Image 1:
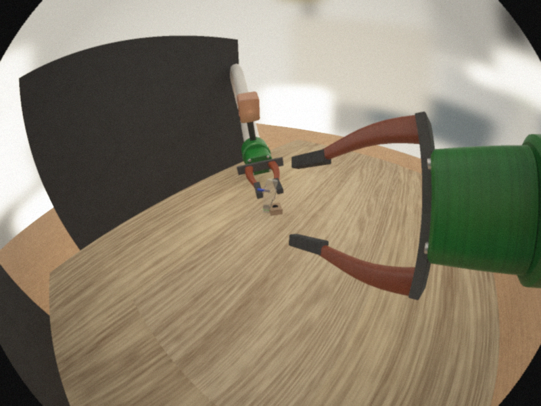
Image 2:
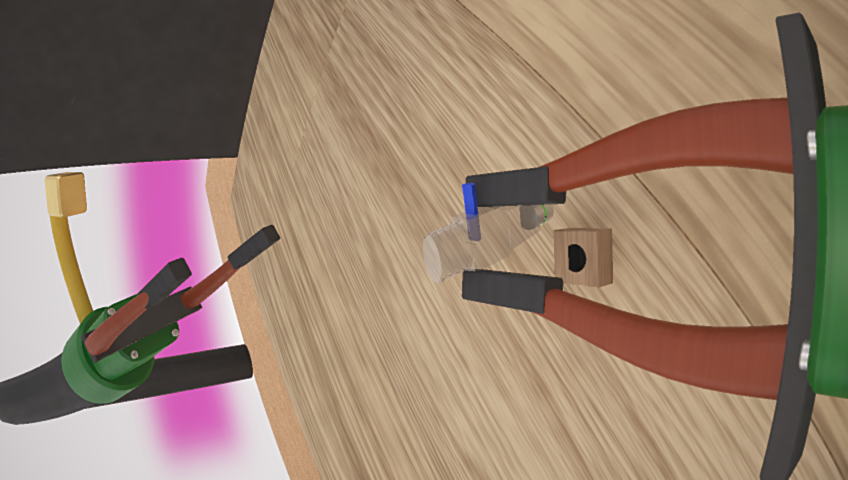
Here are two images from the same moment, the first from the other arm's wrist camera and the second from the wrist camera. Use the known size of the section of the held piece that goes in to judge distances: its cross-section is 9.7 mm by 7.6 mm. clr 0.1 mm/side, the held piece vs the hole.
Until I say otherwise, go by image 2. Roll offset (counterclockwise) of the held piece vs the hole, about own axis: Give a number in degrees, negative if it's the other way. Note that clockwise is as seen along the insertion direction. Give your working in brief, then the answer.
Across its tip, its midline runs from (542, 196) to (544, 220)
Matched to the hole, that would run from (540, 196) to (545, 220)
So it's rolled about 9° clockwise
So: -9
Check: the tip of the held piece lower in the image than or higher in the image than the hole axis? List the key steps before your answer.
Tip at (543, 208), hole at (574, 258)
Gap along the axis ≈ 1.2 mm
Pushed straight in, it lands at (545, 208)
Its miss has a component of 53.2 px toward the top of the picture
Scale that way ≈ 2.85 px/mm
Offset = 53.2 / 2.85 = 18.7 mm
So: Higher
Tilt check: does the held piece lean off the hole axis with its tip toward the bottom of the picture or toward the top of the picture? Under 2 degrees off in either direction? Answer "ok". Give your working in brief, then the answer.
Tip at (543, 208)
50 mm back along its center line: (439, 255)
If it were straight, that would be at (431, 217)
The difference has a component of 39.5 px toward the bottom of the picture
At about 3.44 px/mm, that's 39.5 / 3.44 = 11.5 mm
Its rear end leans asin(11.5 / 50) = 13° that way, so its tip points toward the top of the picture
So: Up
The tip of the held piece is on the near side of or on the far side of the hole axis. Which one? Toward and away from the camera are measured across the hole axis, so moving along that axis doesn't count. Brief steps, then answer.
Image 2: tip at (543, 208), hole at (574, 258)
Image 1: tip at (265, 211), hole at (275, 206)
Let g be the gap along the axis, d the offset away from image 2's camera, and s the offset downward in image 2
s ≈ -18.7 mm
In image 2 it looks 7.5 mm out along the axis: 0.61 g + 0.79 d + 0.07 s = 7.5
In image 1 it looks -7.9 mm out along the axis: 0.82 g - 0.55 d + 0.17 s = -7.9
Solving: g = 1.1 mm, d = 10.3 mm
So: Far side
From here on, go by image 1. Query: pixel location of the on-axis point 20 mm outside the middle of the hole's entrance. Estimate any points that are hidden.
(274, 195)
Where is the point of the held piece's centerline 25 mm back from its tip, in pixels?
(268, 197)
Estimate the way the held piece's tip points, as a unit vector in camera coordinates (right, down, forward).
[-0.19, 0.85, 0.50]
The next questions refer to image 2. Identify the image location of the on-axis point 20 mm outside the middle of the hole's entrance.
(537, 265)
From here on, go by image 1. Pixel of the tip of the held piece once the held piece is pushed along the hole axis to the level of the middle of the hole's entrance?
(265, 212)
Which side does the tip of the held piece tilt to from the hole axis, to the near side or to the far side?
Near side
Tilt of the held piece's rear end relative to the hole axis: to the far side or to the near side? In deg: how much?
Far side, 3 degrees
